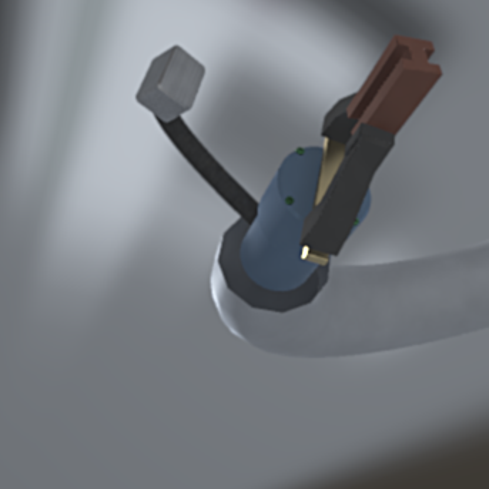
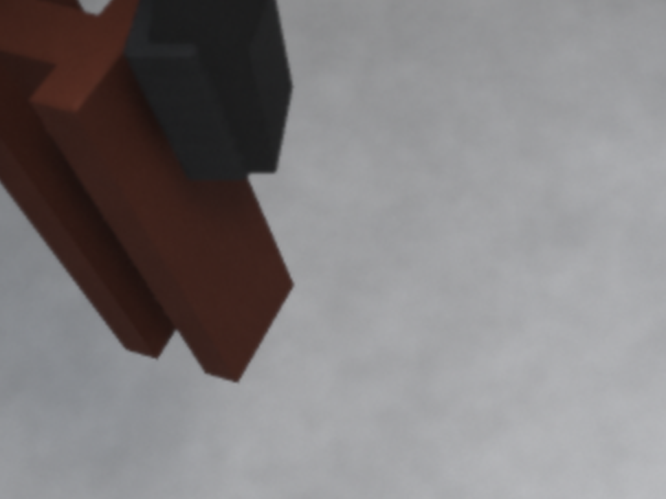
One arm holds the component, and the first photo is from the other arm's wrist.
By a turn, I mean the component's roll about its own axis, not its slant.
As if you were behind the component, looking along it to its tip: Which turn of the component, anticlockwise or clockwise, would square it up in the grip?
anticlockwise
